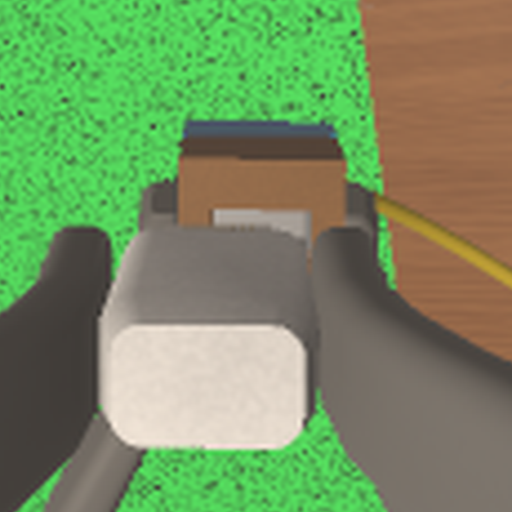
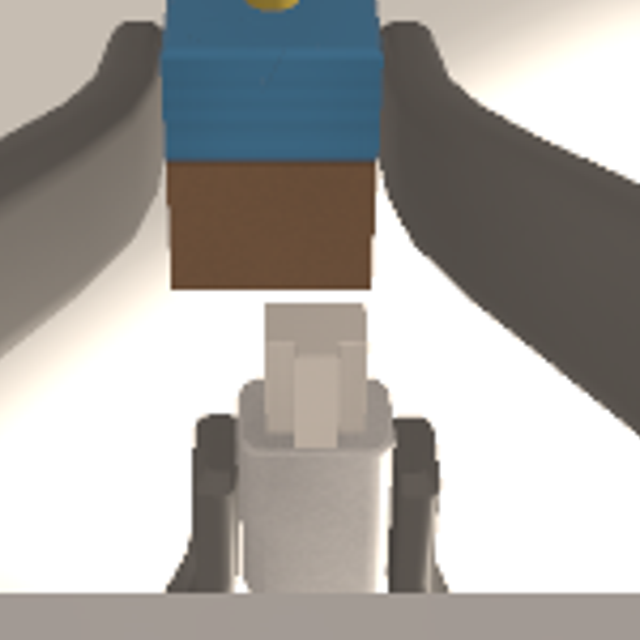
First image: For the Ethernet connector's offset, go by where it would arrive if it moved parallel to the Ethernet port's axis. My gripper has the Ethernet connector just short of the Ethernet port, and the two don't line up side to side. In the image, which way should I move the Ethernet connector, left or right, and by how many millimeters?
Right, 5.0 mm
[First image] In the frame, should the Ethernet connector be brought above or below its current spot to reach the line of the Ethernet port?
Below
